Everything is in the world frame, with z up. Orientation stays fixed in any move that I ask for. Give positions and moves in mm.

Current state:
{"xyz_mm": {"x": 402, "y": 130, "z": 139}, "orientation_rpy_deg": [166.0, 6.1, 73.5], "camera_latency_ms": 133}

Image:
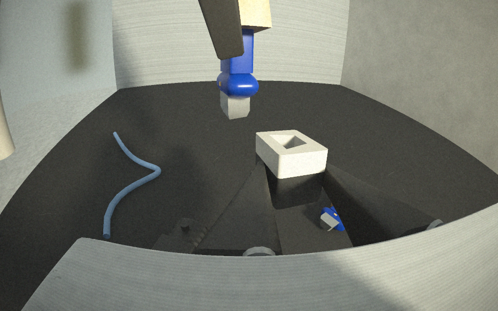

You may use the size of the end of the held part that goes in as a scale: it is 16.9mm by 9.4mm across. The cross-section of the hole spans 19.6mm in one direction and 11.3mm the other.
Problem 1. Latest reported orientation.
[166.0, 6.1, 73.5]

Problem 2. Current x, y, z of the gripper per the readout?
{"x": 402, "y": 130, "z": 139}

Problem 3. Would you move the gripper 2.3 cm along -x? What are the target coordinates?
{"x": 379, "y": 130, "z": 139}
